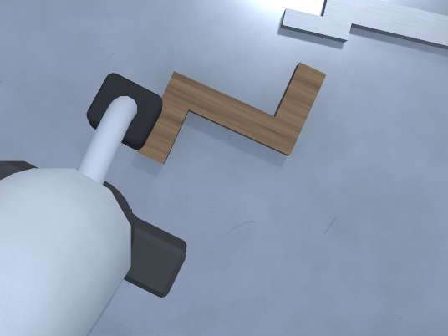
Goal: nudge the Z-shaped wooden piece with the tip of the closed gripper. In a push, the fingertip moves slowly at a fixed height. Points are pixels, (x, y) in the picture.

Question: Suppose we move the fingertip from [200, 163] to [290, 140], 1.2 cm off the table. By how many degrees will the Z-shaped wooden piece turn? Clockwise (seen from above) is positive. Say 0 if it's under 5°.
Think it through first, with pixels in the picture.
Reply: In the picture, it goes mostly right.
The center of mass is at [231, 113].
The push's line passes below the center of mass.
Pushing right, below the center of mass, turns it counterclockwise.
Answer: -11
